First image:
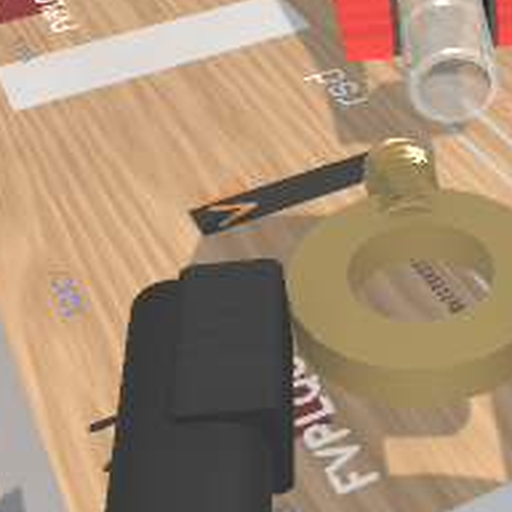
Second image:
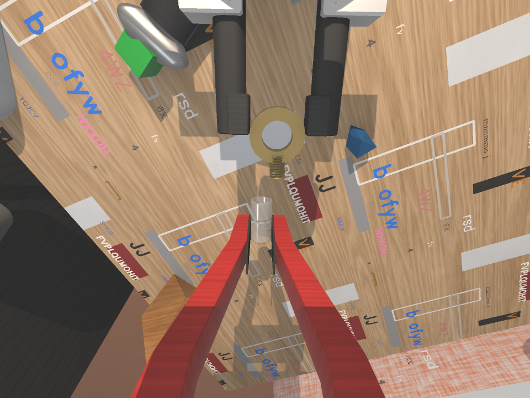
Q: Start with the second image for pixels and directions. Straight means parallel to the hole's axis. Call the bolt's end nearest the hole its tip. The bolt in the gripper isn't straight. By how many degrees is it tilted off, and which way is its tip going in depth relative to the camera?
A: 5°, tip away from the camera
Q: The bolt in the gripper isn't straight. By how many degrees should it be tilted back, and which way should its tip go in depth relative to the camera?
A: 5°, tip toward the camera
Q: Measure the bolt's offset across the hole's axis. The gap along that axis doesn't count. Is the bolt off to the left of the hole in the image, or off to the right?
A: It's off to the right.
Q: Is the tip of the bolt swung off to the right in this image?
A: Yes.
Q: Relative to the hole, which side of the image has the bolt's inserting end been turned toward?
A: Right
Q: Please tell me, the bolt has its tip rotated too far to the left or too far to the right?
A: Too far to the right.
